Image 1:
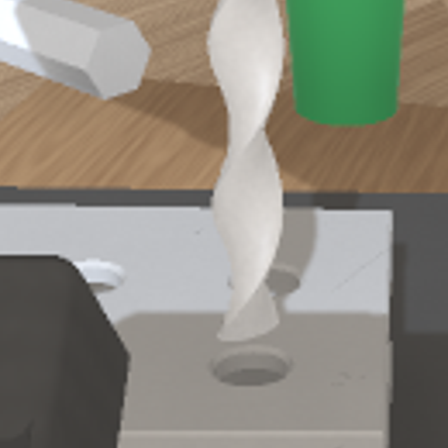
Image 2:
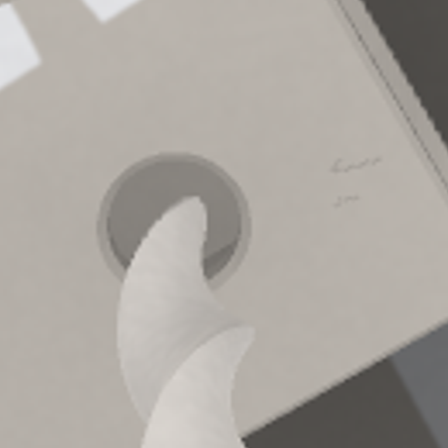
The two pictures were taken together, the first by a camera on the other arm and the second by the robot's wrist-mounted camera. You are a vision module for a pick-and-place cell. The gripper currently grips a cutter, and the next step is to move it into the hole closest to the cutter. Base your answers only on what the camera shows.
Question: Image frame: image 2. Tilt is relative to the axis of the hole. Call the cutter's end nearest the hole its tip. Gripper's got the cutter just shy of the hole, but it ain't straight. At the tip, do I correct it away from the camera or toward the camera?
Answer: Away

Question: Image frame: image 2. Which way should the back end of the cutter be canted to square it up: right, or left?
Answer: It should be canted left.

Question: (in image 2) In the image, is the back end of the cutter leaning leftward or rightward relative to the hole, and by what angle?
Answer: Rightward, 5°
